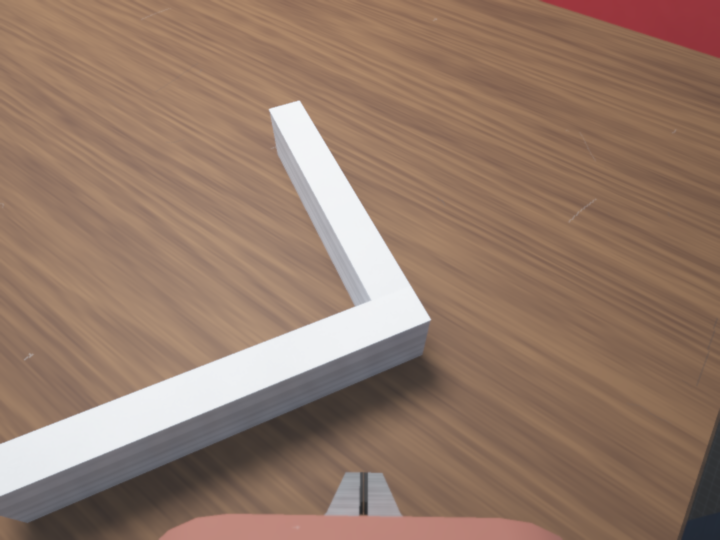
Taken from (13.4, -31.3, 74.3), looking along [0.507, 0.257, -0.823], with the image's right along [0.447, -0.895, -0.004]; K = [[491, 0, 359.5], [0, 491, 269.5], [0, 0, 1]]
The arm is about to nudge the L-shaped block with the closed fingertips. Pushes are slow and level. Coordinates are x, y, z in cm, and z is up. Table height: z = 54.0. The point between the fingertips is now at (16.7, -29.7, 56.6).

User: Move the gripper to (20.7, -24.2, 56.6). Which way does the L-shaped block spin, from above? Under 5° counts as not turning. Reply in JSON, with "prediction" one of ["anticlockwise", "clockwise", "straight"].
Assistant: {"prediction": "straight"}
